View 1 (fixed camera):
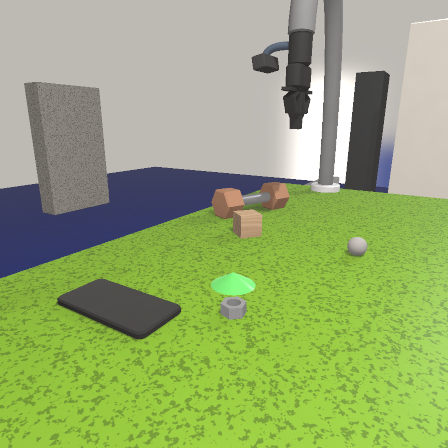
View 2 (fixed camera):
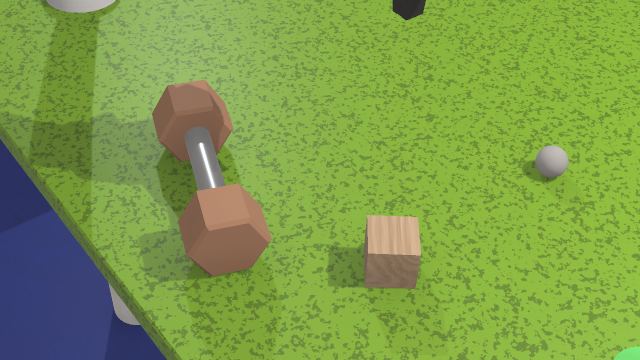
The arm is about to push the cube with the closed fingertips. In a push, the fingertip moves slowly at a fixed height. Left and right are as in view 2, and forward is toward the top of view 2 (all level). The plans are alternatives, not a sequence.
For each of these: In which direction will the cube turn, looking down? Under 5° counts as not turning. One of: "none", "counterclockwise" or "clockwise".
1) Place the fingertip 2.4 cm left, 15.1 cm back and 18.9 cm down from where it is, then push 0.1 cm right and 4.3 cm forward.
clockwise
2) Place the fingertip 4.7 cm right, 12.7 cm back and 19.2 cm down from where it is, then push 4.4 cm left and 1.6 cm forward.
clockwise
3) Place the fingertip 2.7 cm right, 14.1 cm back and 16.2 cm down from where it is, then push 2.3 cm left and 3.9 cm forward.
counterclockwise
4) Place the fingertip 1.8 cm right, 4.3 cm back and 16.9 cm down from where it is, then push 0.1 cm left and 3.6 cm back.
clockwise
